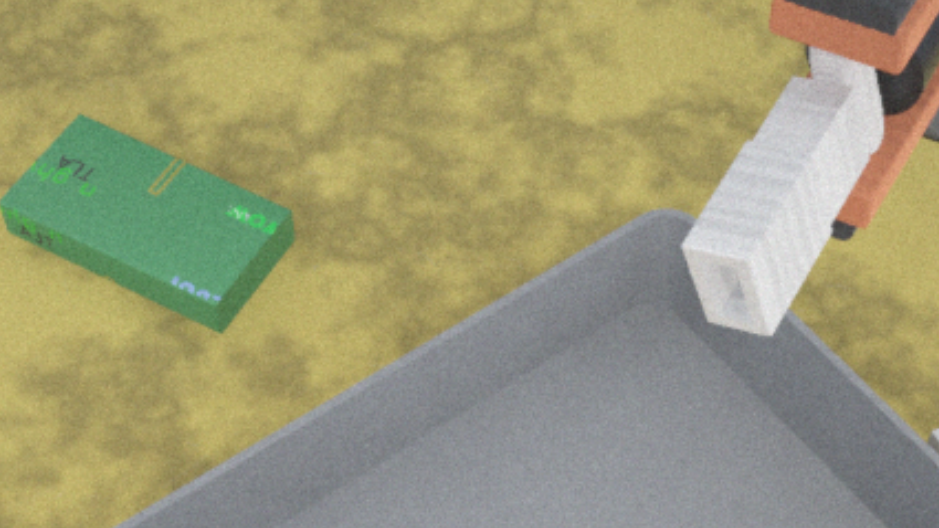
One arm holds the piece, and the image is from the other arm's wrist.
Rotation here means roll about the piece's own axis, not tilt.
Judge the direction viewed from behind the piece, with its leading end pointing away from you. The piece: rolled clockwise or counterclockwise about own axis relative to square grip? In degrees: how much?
Clockwise, 15°

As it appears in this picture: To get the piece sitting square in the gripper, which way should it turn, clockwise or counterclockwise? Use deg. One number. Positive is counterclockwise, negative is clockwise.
-15
